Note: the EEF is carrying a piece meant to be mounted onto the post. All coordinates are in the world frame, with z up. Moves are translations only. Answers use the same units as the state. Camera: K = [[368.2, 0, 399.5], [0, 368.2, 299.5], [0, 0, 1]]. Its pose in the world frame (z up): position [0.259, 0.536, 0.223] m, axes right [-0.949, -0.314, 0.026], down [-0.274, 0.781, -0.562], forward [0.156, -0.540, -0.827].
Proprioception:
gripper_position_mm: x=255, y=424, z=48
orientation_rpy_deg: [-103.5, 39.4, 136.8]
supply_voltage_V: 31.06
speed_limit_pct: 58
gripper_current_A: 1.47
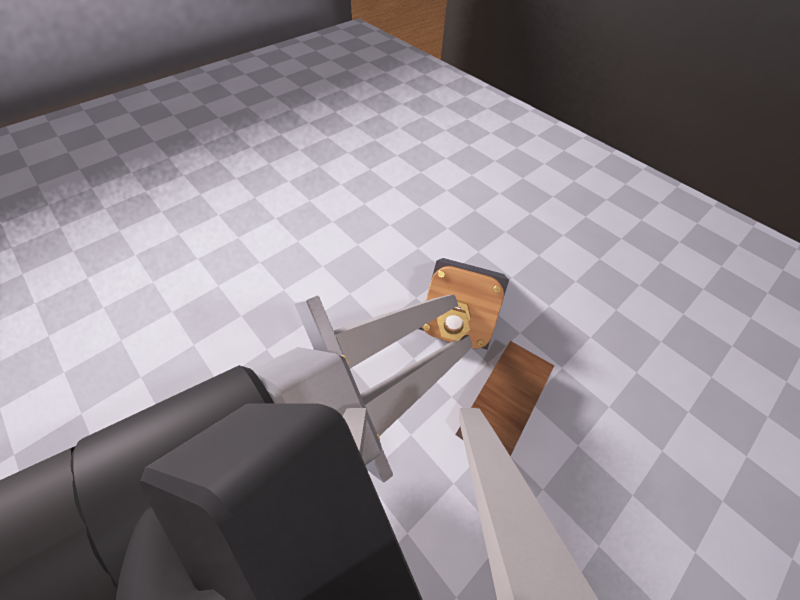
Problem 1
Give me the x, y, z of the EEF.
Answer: x=255, y=424, z=48
